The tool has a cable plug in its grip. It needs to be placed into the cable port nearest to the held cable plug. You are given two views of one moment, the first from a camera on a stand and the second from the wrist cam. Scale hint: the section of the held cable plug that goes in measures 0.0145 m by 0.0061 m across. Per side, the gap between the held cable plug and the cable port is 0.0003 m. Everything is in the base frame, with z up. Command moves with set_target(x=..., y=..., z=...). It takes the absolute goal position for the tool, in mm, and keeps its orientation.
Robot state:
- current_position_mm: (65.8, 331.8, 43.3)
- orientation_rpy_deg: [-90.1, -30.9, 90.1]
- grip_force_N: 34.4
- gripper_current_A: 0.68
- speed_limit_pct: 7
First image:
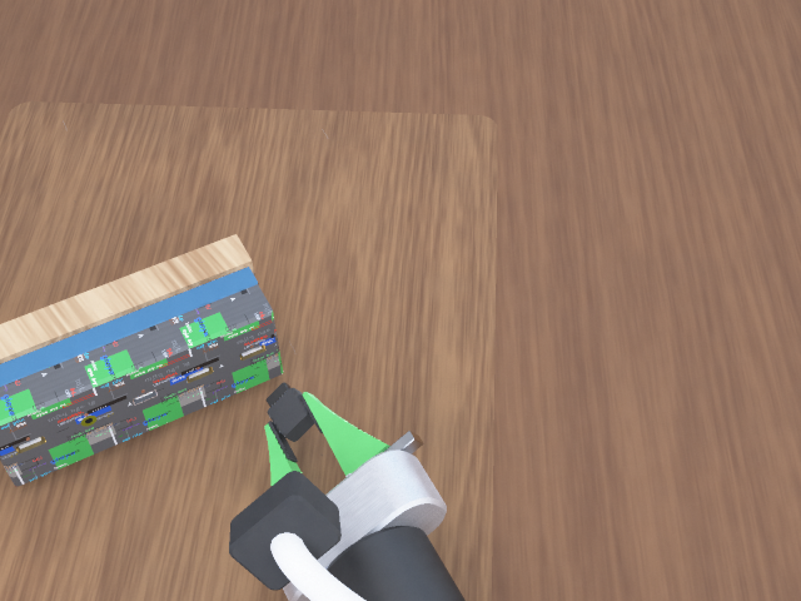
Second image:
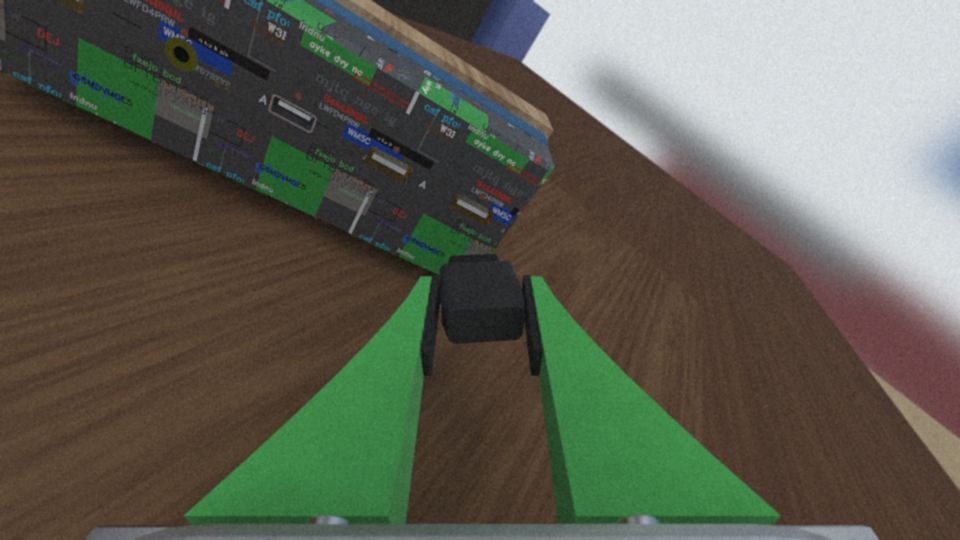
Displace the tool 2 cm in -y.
set_target(x=65.8, y=311.8, z=43.3)
